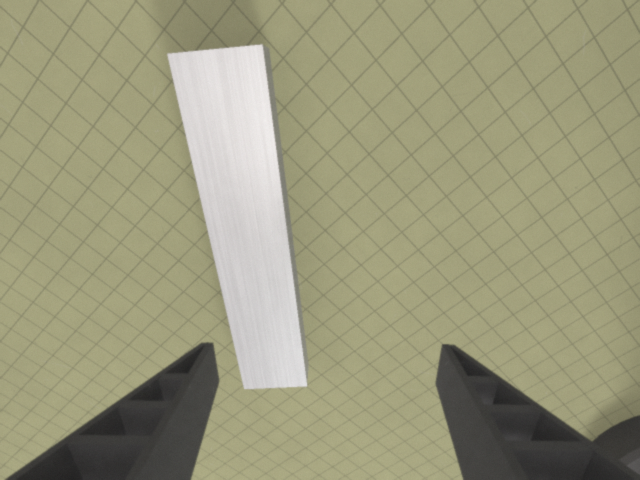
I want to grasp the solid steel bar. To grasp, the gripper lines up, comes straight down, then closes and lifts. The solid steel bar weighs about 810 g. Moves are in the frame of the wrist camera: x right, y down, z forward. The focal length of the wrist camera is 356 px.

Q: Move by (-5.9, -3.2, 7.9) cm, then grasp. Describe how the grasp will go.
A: A finger hits the solid steel bar on the way in.

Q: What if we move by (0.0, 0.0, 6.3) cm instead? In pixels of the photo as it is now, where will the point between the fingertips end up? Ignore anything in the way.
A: (324, 315)

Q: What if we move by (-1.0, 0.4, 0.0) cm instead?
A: (291, 377)

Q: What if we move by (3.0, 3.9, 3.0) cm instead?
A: (409, 442)

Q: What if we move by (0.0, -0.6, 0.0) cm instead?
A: (326, 343)
